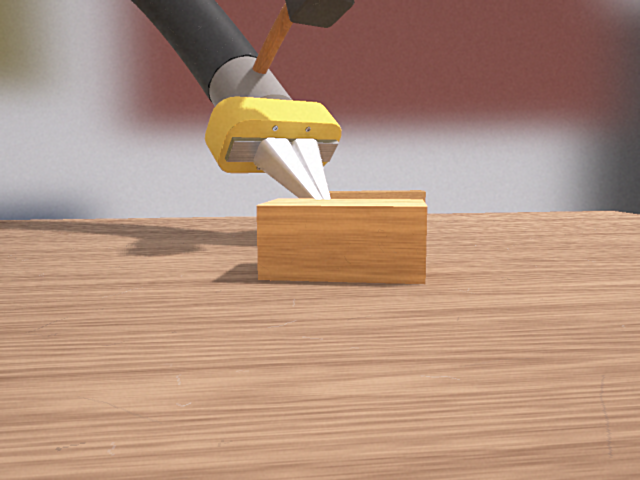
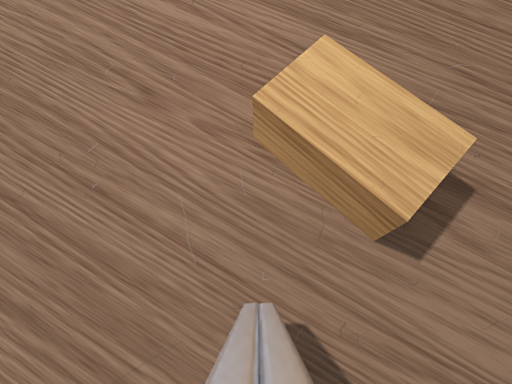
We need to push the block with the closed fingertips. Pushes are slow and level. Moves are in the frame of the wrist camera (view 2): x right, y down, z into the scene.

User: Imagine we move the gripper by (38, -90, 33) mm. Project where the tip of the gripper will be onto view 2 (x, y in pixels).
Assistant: (327, 121)

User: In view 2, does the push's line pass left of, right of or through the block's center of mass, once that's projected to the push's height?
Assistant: Left of it

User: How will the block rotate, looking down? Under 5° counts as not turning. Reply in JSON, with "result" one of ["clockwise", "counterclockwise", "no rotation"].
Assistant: {"result": "clockwise"}

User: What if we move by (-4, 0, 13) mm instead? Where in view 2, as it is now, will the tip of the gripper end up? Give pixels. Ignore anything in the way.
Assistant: (251, 298)

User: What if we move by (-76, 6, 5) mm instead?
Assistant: (94, 317)

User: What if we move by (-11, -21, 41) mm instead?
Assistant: (239, 245)
